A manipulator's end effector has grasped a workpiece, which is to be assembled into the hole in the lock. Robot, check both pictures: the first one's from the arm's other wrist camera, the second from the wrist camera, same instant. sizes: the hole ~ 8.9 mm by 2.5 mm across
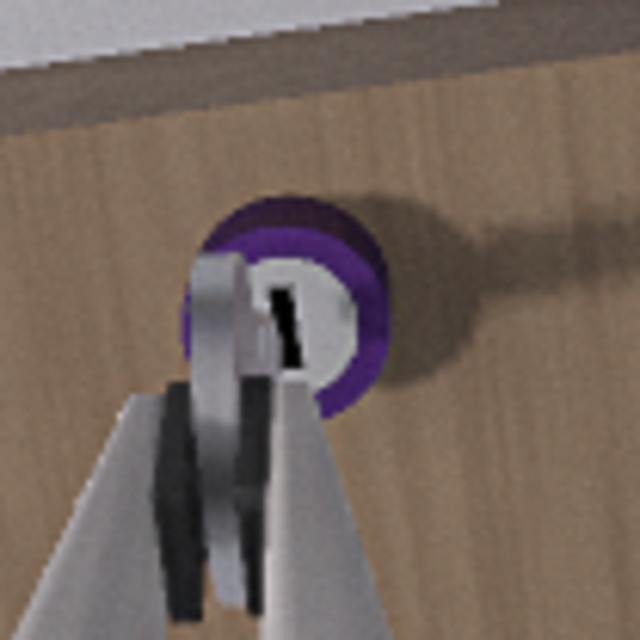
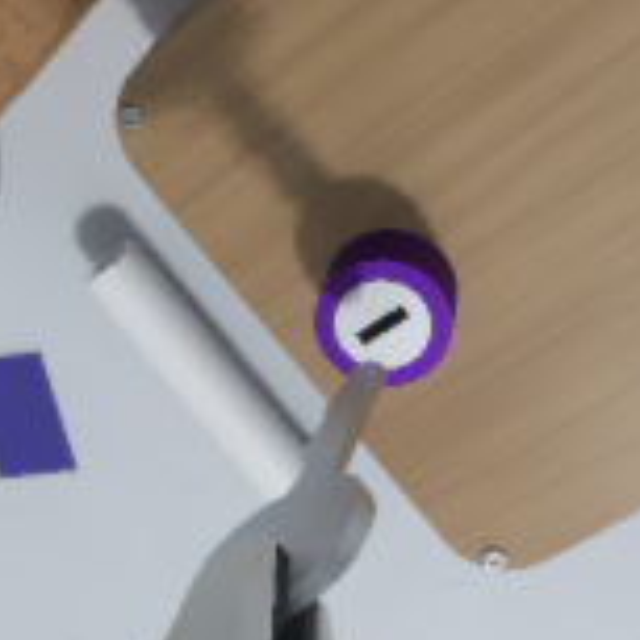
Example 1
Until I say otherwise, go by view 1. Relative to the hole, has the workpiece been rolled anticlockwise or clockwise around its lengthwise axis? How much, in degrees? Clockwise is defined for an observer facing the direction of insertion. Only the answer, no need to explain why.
clockwise, 3 deg
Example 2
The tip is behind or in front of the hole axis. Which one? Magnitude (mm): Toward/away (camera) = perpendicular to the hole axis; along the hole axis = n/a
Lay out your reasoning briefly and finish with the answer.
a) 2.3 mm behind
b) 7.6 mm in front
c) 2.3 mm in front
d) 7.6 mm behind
View 1: tip at (266,334), hole at (285,327)
View 2: tip at (365,369), hole at (382,325)
Let g be the gap along the axis, d the offset away from view 1's camera, and s the offset to the right in view 1
s ≈ -1.7 mm
In view 1 it looks 0.9 mm out along the axis: 0.3 g + 0.95 d + 0.01 s = 0.9
In view 2 it looks 6.8 mm out along the axis: 0.43 g - 0.49 d - 0.76 s = 6.8
Solving: g = 10.2 mm, d = -2.3 mm
Answer: c
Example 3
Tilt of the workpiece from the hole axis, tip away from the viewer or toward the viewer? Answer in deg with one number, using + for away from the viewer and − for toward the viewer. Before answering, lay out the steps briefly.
If it were straight, the workpiece would be seen about 17° from end-on
It's seen about 10° from end-on
Its tail end leans 17 - 10 = 7° toward the viewer, so its tip points away from the viewer
Answer: 7
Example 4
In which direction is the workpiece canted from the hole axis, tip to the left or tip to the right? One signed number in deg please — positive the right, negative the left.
2
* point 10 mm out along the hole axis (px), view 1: (281,357)
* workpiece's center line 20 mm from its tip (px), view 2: (331,441)
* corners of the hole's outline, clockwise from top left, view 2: (354,334), (401,303), (411,316), (364,346)
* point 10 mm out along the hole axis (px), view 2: (375,354)
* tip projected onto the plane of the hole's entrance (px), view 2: (372,339)
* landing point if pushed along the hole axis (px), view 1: (271,303)
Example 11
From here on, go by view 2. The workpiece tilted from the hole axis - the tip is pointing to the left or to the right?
right
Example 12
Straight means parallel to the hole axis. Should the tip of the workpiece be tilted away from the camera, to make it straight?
Yes
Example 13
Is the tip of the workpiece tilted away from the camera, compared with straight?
No
